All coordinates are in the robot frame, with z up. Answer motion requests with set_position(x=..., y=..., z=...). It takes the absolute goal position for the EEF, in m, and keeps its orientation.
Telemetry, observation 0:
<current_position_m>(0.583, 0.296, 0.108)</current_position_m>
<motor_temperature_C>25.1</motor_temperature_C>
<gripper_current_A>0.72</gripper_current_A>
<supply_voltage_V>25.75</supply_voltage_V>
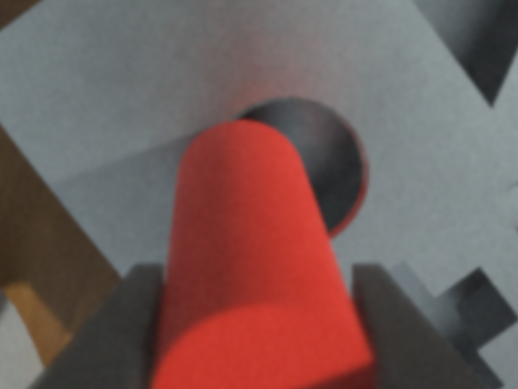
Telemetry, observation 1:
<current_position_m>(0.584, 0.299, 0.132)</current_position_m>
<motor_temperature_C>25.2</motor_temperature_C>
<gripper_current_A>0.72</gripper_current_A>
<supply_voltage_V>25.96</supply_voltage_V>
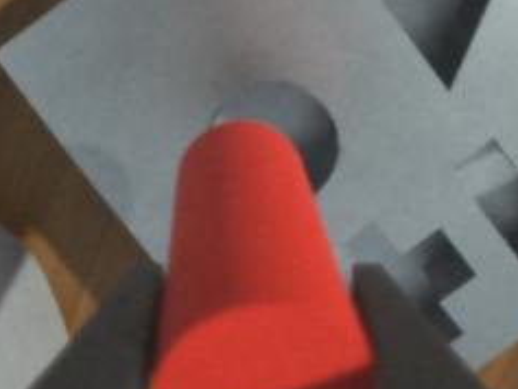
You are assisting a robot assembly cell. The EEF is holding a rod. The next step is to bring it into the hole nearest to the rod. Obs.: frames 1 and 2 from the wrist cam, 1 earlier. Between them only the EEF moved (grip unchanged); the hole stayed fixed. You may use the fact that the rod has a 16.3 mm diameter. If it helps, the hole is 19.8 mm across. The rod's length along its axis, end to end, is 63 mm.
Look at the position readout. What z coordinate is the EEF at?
0.132

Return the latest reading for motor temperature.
25.2 C

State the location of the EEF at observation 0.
(0.583, 0.296, 0.108)

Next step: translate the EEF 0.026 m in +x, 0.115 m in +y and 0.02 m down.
set_position(x=0.610, y=0.414, z=0.112)
